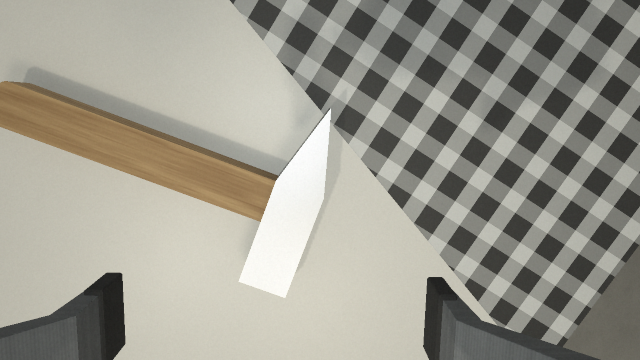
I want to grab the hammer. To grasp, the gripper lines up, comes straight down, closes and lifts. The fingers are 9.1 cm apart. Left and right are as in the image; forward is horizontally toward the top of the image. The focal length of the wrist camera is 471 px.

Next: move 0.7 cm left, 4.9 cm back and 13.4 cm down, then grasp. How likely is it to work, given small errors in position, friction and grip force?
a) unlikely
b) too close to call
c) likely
b
